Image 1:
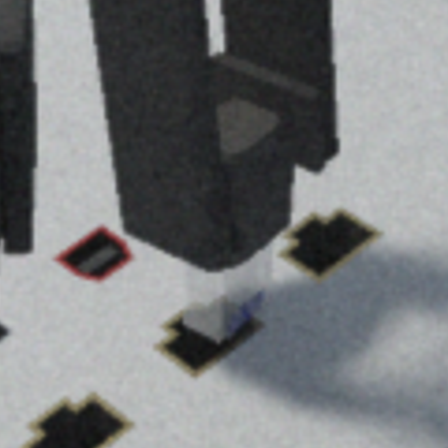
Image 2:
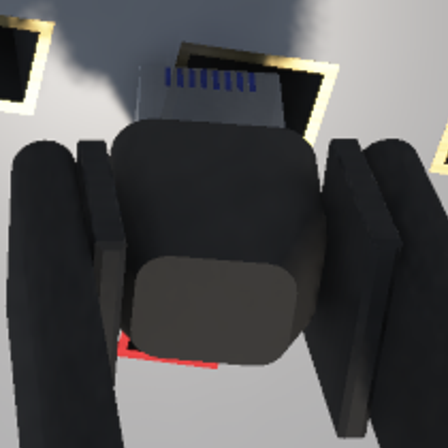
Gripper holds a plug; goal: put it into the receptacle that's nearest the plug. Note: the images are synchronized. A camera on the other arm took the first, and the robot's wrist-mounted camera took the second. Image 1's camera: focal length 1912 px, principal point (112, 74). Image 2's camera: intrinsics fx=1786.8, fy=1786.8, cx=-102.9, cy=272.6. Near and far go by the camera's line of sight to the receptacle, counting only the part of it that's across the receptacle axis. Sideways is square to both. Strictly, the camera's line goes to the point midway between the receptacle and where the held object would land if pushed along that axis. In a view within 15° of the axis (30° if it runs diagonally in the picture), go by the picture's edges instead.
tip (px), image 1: (227, 313)
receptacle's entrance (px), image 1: (209, 336)
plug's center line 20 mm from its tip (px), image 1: (231, 201)
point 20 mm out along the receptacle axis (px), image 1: (199, 234)
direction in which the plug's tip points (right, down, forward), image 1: [0.00, 0.83, 0.55]
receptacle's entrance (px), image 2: (246, 99)
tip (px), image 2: (205, 102)
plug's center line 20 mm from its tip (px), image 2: (209, 221)
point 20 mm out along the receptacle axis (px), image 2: (291, 221)
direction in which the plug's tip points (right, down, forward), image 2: [0.13, -0.53, 0.84]
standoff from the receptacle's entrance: 0.14 cm
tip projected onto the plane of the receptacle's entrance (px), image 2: (202, 95)
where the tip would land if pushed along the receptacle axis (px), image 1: (227, 320)
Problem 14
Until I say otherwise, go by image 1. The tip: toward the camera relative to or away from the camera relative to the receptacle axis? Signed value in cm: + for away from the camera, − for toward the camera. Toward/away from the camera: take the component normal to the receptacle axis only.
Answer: 0.27
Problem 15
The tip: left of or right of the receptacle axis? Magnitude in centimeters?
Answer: 0.28 cm right
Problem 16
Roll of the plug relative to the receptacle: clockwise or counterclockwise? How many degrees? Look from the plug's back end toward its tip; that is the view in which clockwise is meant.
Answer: 9° counterclockwise
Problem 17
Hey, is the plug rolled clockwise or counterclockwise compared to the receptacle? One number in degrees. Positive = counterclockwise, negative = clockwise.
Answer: 9
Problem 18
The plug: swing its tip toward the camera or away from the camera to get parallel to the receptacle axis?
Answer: away
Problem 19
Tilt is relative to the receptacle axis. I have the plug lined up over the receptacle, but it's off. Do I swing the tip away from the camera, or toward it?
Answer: Away from the camera.
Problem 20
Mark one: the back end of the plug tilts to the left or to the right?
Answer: right
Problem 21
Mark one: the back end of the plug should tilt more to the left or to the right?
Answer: left
